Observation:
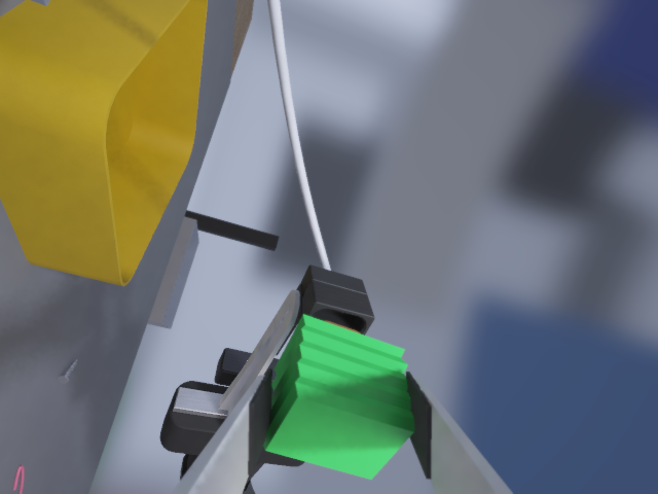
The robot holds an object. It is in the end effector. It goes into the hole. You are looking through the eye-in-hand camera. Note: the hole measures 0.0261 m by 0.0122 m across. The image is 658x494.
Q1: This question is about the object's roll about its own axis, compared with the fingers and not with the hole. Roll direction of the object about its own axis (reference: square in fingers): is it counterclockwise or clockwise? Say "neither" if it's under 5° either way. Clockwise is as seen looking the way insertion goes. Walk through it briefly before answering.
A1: Across its tip, its midline runs from [314, 325] to [360, 341]
Square in the fingers, that would run from [312, 333] to [362, 333]
So it's rolled about 23° clockwise
Answer: Clockwise

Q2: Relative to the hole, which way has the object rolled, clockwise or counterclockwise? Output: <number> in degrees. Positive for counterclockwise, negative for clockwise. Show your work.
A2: Across its tip, its midline runs from [314, 325] to [360, 341]
Matched to the hole, that would run from [314, 325] to [360, 341]
So it's rolled about 0°
Answer: 0

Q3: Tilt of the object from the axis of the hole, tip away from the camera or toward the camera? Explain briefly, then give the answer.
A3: If it were straight, the object would be seen about 44° from end-on
It's seen about 43° from end-on
Its tail end leans 44 - 43 = 1° toward the camera, so its tip points away from the camera
Answer: Away

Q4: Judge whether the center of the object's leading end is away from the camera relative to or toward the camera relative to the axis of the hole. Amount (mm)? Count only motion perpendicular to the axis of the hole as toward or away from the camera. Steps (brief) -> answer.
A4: Tip at [337, 333], hole at [338, 323]
Gap along the axis ≈ 4.1 mm
Pushed straight in, it lands at [336, 327]
Its miss has a component of 3.2 px away from the camera
Scale that way ≈ 1.59 px/mm
Offset = 3.2 / 1.59 = 2.0 mm
Answer: Away, 2.0 mm
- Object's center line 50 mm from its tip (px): [337, 432]
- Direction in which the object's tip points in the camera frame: [0.02, -0.51, 0.86]
